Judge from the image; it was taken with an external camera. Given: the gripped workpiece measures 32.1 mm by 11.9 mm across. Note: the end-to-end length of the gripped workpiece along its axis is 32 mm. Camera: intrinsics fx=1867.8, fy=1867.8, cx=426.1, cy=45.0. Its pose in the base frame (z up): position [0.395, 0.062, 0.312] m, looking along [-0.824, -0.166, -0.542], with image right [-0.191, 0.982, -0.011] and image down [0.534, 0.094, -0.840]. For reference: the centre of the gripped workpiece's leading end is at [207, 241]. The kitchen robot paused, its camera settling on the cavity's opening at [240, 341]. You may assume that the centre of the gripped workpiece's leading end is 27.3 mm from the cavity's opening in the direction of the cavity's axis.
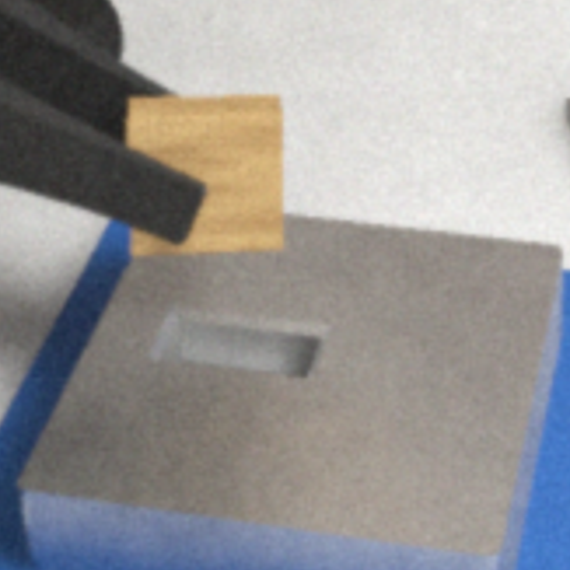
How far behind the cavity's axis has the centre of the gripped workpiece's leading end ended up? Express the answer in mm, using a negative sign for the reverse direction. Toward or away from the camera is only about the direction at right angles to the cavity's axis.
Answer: 1.9
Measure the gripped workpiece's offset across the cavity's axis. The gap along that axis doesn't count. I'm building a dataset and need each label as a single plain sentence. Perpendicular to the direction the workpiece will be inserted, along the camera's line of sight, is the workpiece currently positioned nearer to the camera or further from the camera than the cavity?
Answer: It is positioned further from the camera.
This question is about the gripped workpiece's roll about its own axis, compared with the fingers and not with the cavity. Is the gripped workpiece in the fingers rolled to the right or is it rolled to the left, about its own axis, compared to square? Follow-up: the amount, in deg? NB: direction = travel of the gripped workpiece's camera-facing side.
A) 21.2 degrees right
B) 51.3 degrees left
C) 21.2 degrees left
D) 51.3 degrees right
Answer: A
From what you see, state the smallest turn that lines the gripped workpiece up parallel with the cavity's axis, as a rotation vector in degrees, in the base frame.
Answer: [0, 13, 0]
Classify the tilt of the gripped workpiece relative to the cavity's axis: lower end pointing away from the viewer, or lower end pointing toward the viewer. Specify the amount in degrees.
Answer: 12.7 degrees toward
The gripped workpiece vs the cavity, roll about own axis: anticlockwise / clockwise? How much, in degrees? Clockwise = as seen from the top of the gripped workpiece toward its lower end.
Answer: 19.3 degrees anticlockwise
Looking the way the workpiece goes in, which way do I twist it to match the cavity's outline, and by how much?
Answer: Clockwise, 19.3°
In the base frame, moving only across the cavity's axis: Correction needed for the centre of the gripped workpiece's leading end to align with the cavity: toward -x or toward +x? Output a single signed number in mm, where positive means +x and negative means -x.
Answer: 0.0
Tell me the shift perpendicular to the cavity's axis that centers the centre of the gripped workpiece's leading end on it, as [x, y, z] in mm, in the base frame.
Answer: [0.0, 5.7, 0.0]
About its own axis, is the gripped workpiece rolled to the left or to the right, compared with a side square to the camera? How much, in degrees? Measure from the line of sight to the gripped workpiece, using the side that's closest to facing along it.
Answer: 1.7 degrees right
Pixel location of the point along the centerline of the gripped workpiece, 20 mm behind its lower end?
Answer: [205, 156]
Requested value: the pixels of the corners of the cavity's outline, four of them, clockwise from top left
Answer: [177, 312], [321, 330], [307, 371], [159, 352]
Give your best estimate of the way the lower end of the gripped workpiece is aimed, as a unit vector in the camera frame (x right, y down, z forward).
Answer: [-0.03, 0.94, 0.34]
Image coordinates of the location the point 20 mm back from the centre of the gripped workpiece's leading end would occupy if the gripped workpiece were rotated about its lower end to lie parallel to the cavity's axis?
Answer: [199, 166]
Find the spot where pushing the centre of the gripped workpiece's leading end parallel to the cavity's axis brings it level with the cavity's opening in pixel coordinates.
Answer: [216, 338]
